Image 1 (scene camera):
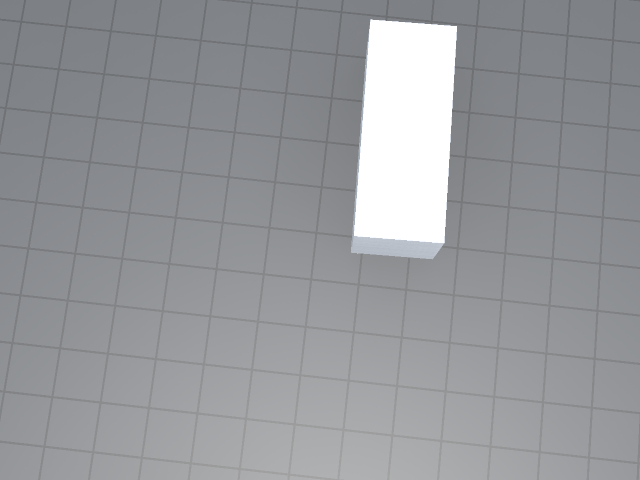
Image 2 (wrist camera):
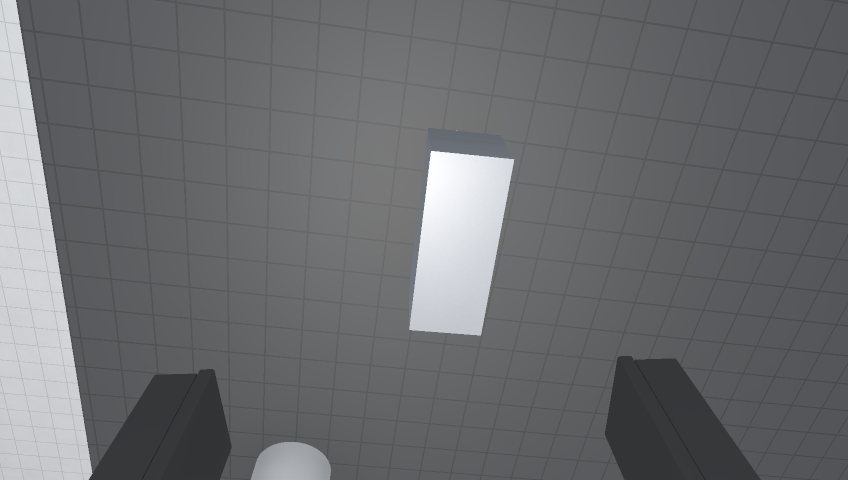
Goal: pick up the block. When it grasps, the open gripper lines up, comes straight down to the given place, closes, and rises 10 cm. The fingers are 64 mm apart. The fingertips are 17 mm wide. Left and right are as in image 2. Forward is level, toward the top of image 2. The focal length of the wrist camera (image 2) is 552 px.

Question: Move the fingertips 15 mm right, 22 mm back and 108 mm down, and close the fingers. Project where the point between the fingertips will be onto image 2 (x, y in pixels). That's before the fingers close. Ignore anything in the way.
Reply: (455, 239)

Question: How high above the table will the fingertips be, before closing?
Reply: 25 mm

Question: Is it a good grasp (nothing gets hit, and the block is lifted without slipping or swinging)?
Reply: Yes.
